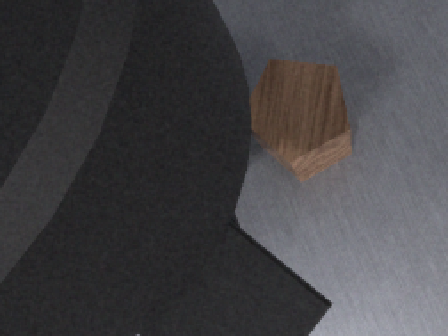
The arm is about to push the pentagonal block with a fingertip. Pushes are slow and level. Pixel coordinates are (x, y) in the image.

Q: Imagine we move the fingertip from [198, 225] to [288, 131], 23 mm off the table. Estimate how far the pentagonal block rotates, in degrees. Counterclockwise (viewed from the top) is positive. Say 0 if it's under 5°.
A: 0
